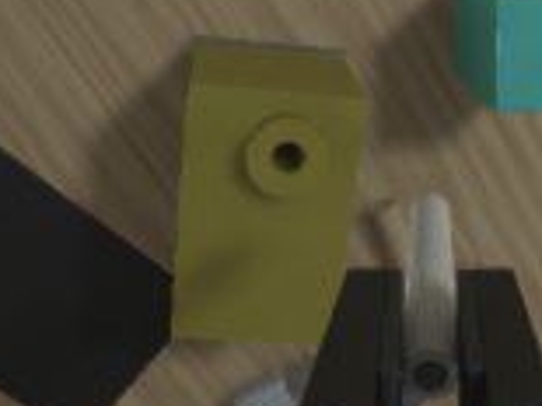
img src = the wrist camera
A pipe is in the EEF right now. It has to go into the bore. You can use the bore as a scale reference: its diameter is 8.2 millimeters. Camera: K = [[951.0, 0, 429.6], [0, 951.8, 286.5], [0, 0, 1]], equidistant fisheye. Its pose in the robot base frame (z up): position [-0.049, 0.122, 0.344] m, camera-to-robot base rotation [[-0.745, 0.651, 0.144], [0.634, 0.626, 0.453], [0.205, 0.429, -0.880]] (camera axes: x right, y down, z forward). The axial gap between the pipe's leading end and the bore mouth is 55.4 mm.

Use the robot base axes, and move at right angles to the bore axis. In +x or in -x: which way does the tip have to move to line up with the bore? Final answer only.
+x
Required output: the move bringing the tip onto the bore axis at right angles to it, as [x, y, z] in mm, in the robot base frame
[21.7, -11.6, 0.0]
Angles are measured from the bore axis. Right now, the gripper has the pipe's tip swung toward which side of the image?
Right
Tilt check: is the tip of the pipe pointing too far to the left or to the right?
right
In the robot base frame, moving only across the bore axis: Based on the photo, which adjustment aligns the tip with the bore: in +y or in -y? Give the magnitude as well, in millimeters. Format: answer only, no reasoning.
-y, 12 mm
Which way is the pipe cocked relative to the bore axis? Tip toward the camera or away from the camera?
Away
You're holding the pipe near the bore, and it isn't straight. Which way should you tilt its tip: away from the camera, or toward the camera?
toward
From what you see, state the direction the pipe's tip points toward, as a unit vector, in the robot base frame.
[-0.12, 0.17, -0.98]
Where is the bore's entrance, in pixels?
x=288, y=158
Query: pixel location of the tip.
x=430, y=212
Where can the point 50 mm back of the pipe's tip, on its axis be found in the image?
x=430, y=321
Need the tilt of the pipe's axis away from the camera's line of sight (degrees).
19°
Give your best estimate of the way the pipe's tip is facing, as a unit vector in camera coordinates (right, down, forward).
[0.00, -0.39, 0.92]
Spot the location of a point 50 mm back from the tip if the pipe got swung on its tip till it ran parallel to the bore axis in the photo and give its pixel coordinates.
x=499, y=334
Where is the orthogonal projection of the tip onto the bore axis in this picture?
x=307, y=247
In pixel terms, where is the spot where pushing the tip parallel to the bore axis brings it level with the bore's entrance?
x=384, y=131
